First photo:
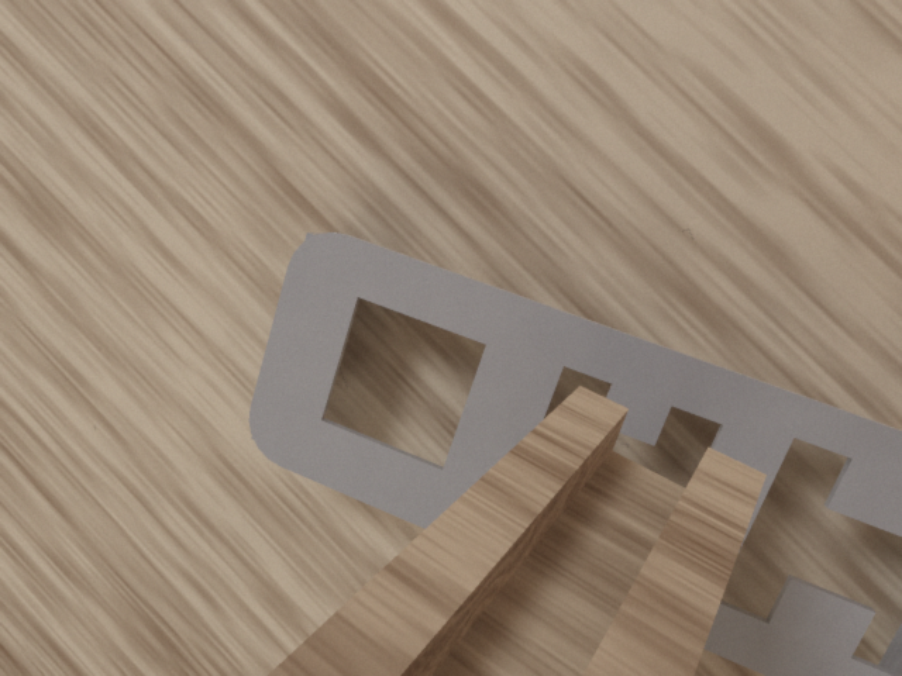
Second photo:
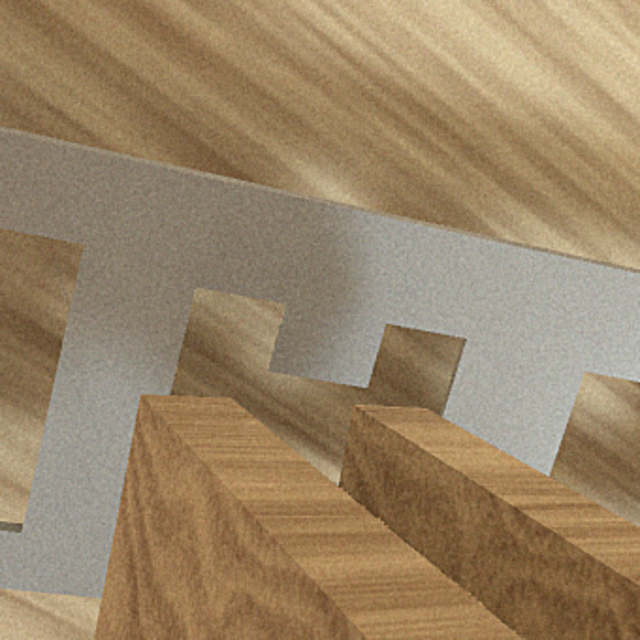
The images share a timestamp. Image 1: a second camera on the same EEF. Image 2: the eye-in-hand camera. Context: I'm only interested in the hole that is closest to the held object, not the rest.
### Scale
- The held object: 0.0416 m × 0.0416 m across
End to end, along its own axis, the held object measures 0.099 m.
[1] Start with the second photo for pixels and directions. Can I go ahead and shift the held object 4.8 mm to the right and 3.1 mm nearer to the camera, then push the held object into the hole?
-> No. Tilt the held object's back end 19° to the left and 14° further from the camera, pivoting on its tip. Then make that move, and guide it straight in.
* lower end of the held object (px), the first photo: [637, 497]
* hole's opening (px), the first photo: [612, 466]
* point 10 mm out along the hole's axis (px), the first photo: [612, 480]
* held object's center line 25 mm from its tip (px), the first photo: [597, 558]
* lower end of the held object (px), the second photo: [265, 545]
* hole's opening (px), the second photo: [303, 432]
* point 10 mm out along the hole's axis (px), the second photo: [303, 465]
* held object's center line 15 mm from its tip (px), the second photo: [300, 584]
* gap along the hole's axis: 25.9 mm
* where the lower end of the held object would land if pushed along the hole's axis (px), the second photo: [272, 449]
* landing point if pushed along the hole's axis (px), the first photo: [632, 460]

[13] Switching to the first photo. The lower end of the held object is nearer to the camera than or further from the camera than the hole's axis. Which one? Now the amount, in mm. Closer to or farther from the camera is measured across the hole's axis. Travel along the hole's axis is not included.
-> 1.7 mm nearer

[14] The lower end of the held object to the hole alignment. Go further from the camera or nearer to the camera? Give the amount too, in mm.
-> 1.7 mm further
